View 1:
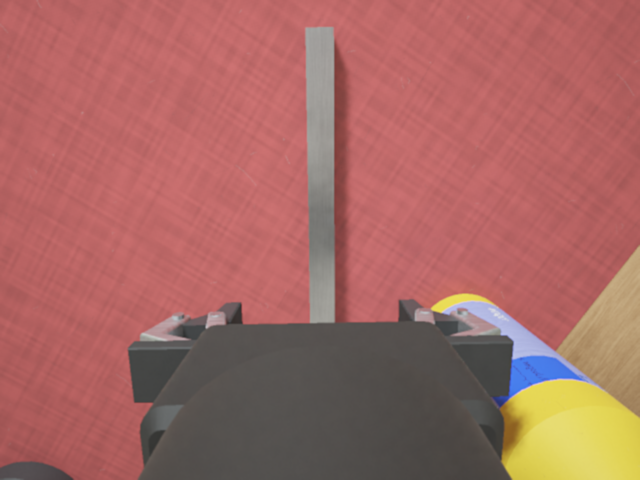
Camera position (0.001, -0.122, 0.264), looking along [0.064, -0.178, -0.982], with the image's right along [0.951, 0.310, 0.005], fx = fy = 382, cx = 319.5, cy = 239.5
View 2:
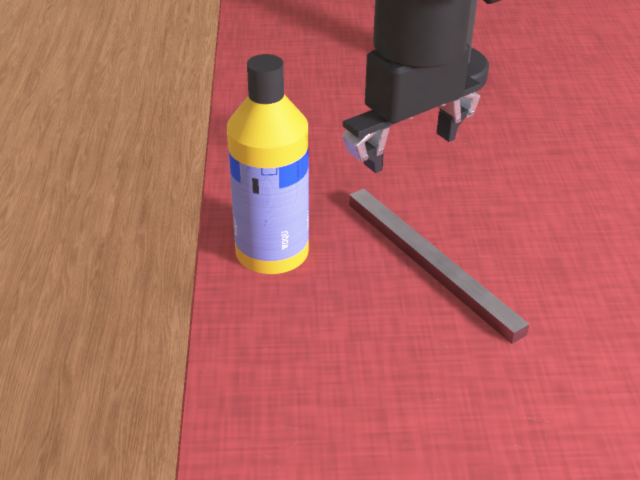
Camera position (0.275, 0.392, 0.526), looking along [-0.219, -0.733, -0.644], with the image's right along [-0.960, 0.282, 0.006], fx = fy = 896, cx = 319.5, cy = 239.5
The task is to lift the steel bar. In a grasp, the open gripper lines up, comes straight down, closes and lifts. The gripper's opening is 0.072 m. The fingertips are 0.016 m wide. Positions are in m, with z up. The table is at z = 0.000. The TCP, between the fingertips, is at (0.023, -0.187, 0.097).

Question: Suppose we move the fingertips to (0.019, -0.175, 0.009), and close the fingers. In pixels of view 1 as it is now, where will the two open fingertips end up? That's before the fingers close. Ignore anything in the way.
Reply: (266, 251) and (371, 249)

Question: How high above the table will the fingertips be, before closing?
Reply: 0.009 m

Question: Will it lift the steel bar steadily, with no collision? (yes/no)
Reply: yes

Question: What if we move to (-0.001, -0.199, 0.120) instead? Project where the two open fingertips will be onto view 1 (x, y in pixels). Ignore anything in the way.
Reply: (165, 349) and (343, 346)

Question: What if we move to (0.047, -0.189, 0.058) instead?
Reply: (295, 306) and (421, 304)

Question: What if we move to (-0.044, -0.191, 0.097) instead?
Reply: (95, 283) and (254, 280)

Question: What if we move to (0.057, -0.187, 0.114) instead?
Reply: (311, 356) and (480, 353)

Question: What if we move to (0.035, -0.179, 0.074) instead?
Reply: (277, 294) and (415, 292)

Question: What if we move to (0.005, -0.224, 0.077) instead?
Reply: (197, 357) and (333, 355)

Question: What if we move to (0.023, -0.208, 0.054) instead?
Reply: (246, 322) and (369, 320)

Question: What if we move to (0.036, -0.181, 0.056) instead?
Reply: (280, 287) and (407, 285)
